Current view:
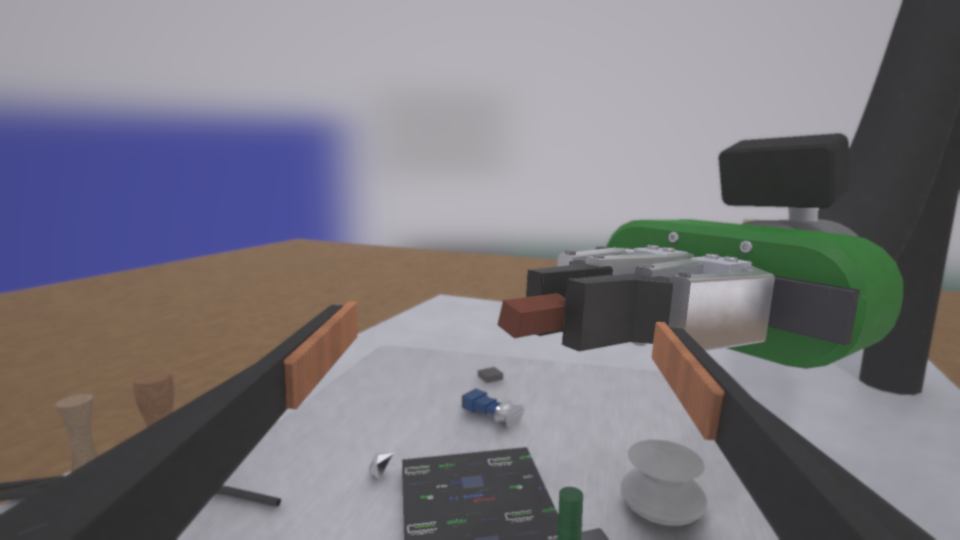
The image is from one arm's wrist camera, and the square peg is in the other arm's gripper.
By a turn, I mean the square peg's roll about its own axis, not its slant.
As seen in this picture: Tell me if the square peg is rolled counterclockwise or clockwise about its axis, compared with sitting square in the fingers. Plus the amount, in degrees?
14.0° clockwise
